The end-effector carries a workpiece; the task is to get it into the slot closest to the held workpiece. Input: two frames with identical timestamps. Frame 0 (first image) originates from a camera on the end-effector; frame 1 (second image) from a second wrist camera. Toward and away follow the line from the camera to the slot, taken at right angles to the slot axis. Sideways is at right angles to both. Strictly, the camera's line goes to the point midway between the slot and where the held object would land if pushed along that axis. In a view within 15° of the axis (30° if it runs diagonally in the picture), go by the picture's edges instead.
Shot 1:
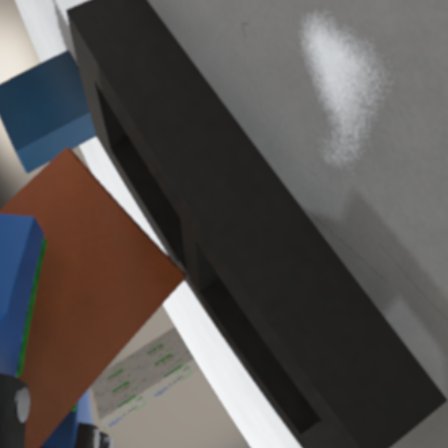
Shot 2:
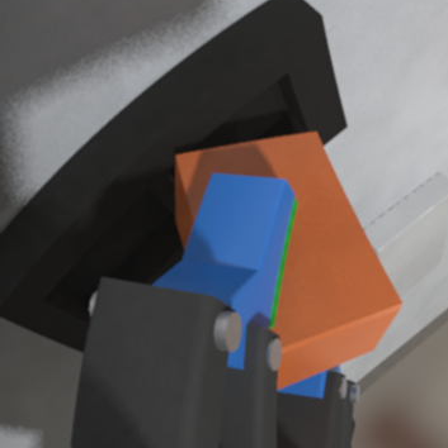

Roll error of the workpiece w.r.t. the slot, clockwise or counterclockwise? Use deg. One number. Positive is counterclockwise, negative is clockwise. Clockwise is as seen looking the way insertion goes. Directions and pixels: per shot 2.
-26

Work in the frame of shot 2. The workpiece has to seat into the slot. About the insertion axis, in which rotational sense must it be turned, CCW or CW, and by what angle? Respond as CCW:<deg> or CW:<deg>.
CCW:26

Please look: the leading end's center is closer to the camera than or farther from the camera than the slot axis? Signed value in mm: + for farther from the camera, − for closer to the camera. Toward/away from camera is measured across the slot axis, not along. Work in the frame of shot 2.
-3.4

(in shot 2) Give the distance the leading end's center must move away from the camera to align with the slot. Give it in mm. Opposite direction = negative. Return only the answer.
3.4

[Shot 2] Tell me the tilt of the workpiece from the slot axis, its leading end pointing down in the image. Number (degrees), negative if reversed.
-17

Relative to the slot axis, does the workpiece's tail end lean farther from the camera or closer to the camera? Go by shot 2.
closer

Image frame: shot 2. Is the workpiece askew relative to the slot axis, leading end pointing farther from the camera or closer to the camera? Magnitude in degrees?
2° farther

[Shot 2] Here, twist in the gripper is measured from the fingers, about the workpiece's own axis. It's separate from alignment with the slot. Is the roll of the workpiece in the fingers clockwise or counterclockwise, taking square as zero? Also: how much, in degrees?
28° clockwise

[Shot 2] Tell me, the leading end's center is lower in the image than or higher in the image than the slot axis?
lower

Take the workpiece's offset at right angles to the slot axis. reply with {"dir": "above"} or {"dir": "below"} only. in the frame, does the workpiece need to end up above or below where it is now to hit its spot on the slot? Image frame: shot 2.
{"dir": "above"}
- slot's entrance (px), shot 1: [139, 178]
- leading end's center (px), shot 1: [117, 219]
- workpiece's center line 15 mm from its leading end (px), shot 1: [60, 277]
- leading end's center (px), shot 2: [242, 173]
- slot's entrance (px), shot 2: [243, 150]
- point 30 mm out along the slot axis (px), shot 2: [322, 240]
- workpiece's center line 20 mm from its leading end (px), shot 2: [272, 254]
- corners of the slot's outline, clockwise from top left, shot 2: [165, 172], [288, 72], [309, 133], [207, 221]
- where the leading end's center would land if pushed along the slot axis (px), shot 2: [225, 153]
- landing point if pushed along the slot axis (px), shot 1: [150, 201]
